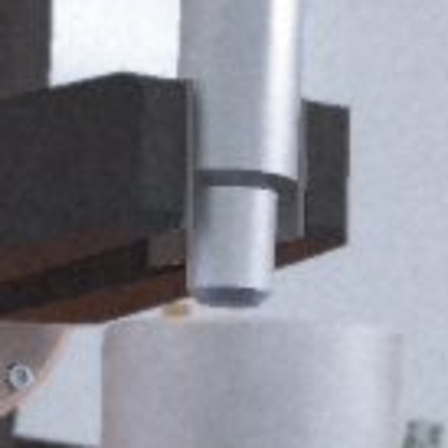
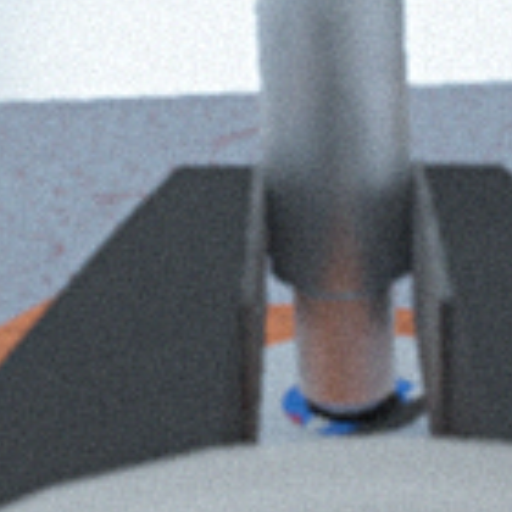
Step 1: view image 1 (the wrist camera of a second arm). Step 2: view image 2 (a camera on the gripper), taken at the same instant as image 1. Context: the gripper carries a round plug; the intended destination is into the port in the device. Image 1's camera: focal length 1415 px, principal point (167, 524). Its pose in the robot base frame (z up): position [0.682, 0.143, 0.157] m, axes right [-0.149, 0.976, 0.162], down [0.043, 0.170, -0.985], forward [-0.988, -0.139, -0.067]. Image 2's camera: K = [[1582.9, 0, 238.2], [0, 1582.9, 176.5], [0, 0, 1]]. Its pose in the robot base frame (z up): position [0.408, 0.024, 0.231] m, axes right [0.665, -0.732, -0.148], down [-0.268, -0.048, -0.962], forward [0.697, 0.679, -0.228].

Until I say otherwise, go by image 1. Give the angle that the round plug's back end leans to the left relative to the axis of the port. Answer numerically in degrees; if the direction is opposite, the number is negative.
-1

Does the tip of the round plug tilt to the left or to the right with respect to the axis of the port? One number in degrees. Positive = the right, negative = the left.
-1

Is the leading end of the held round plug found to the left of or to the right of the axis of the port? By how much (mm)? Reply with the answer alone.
left, 2.1 mm

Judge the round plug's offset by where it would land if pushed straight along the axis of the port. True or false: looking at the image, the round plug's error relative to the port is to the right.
False

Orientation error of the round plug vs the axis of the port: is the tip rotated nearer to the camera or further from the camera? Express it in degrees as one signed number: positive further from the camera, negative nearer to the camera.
-1

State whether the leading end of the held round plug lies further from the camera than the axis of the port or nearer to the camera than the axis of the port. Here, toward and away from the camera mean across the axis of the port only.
further

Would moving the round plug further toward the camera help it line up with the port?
Yes

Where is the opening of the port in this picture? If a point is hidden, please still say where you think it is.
(246, 330)

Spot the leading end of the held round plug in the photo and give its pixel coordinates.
(228, 304)

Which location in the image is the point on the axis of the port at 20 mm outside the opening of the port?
(251, 148)

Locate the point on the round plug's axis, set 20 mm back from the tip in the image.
(236, 128)

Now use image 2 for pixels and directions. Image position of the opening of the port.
(354, 402)

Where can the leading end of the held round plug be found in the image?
(347, 395)

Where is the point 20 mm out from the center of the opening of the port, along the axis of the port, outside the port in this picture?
(351, 221)

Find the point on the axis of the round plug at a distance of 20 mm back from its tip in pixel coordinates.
(338, 207)

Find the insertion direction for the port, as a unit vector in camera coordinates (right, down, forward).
[0.04, 0.95, 0.31]

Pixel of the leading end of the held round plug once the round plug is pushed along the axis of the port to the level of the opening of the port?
(347, 425)

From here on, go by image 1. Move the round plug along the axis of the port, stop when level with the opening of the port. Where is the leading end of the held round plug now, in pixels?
(228, 333)

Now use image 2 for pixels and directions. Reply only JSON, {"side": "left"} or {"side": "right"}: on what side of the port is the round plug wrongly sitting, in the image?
{"side": "left"}

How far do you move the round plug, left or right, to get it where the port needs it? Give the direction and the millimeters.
0.7 mm right
